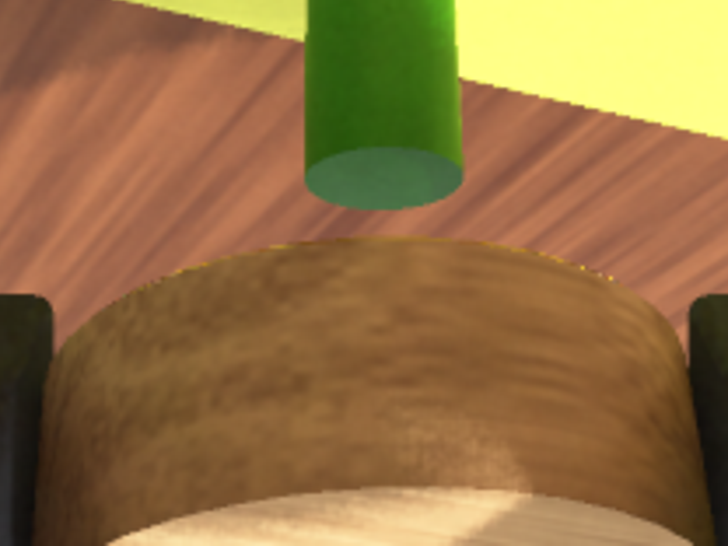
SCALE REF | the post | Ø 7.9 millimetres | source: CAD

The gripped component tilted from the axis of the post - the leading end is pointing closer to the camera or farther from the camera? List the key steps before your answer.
If it were straight, the gripped component would be seen about 73° from end-on
It's seen about 66° from end-on
Its rear end leans 73 - 66 = 7° closer to the camera, so its leading end points farther from the camera
Answer: Farther

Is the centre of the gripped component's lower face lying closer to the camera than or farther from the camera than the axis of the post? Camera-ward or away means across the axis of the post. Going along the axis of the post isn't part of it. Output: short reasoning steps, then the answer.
Leading end at [366, 388], post at [384, 179]
Gap along the axis ≈ 9.7 mm
Pushed straight on, it lands at [363, 193]
Its miss has a component of 12.8 px farther from the camera
Scale that way ≈ 7.87 px/mm
Offset = 12.8 / 7.87 = 1.6 mm
Answer: Farther

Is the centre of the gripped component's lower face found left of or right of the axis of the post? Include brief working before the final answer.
Leading end at [366, 388], post at [384, 179]
Gap along the axis ≈ 9.7 mm
Pushed straight on, it lands at [363, 193]
Its miss has a component of 21.4 px left
Scale that way ≈ 19.99 px/mm
Offset = 21.4 / 19.99 = 1.1 mm
Answer: Left

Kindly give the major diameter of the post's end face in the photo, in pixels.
158

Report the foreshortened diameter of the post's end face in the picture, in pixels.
63

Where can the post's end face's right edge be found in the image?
[463, 178]

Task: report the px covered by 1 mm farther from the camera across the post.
8.0

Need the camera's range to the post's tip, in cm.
9.8 cm

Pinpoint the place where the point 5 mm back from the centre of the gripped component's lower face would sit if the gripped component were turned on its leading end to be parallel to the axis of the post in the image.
[367, 499]
